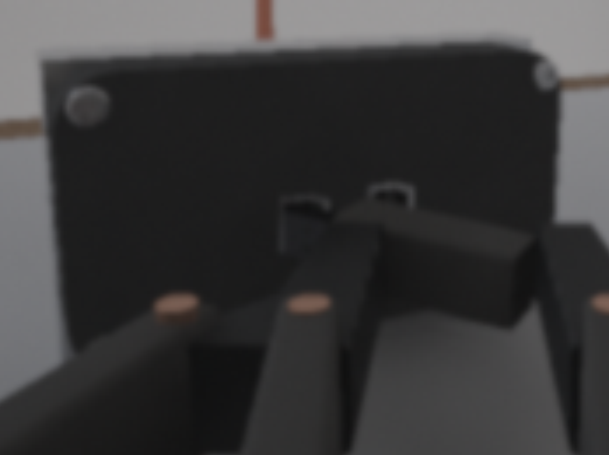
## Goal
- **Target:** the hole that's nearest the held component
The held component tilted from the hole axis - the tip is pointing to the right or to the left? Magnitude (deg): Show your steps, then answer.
Tip at [293, 225]
30 mm back along its center line: [441, 262]
If it were straight, that would be at [357, 289]
The difference has a component of 100.7 px to the right
At about 5.92 px/mm, that's 100.7 / 5.92 = 17.0 mm
Its rear end leans asin(17.0 / 30) = 35° that way, so its tip points to the left
So: 35° left
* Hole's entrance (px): [304, 221]
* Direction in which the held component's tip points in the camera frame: [-0.90, -0.14, 0.42]
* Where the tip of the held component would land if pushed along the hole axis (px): [282, 214]
